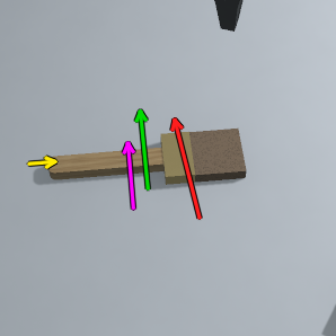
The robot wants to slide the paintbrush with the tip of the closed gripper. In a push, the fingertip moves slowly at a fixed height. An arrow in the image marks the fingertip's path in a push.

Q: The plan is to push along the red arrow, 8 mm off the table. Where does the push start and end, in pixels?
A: From [199, 217] to [174, 119]

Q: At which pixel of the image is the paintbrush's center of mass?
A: [164, 159]

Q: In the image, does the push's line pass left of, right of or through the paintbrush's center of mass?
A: Right of it

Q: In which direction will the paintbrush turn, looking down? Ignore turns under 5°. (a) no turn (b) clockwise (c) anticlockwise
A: c
